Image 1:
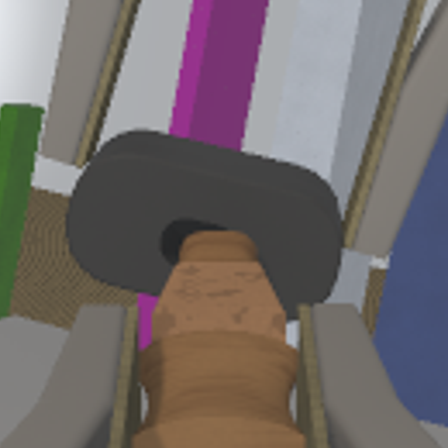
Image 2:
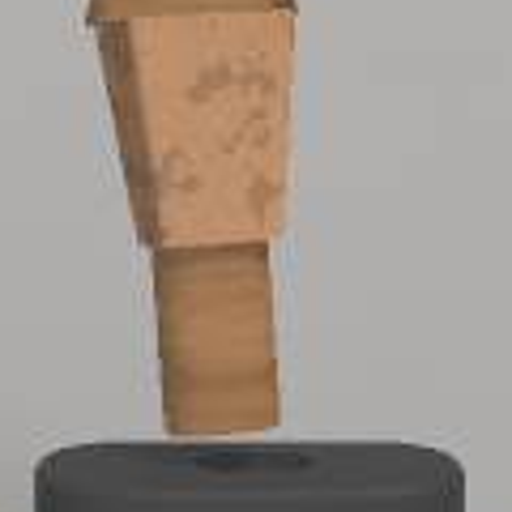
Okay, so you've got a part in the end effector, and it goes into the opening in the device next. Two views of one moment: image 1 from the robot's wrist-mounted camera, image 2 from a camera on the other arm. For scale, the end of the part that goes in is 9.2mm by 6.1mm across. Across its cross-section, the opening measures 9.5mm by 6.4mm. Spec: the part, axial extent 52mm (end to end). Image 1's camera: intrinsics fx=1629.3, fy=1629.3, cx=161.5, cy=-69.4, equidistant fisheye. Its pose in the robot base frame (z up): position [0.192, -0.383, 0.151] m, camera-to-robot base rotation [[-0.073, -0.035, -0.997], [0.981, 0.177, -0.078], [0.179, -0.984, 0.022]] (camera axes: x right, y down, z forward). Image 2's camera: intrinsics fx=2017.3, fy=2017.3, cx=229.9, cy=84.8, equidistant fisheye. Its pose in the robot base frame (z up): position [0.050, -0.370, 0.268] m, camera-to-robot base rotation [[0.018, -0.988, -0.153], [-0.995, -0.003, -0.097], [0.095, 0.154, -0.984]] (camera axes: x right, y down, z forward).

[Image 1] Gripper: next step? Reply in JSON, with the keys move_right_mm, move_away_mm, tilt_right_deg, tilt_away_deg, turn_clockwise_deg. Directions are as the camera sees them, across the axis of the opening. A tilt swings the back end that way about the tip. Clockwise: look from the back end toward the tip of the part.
{"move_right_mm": -2.5, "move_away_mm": 0.5, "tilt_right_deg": -4, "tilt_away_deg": -5, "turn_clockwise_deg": 13}
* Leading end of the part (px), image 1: (218, 253)
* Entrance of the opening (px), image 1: (198, 246)
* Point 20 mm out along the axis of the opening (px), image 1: (186, 292)
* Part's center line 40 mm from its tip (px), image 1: (218, 399)
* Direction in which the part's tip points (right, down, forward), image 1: [0.03, -0.16, 0.99]
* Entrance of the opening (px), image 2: (254, 461)
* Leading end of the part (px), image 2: (223, 429)
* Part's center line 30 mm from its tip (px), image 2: (194, 47)
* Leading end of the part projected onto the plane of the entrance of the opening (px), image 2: (222, 463)
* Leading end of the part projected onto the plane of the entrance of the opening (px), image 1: (219, 248)
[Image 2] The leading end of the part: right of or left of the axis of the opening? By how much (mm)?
Left, 2.5 mm
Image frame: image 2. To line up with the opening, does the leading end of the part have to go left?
No
